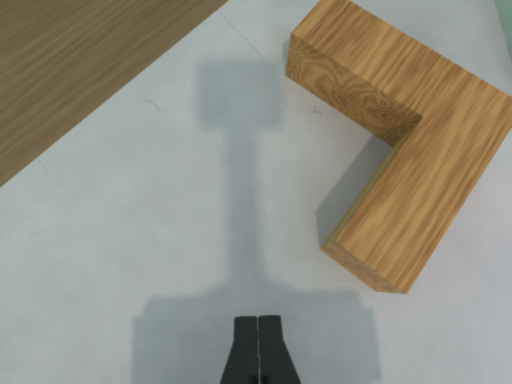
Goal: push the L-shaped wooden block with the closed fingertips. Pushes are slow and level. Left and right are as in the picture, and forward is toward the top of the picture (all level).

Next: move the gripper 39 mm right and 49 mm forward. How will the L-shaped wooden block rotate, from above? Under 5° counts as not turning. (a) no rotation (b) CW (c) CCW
a
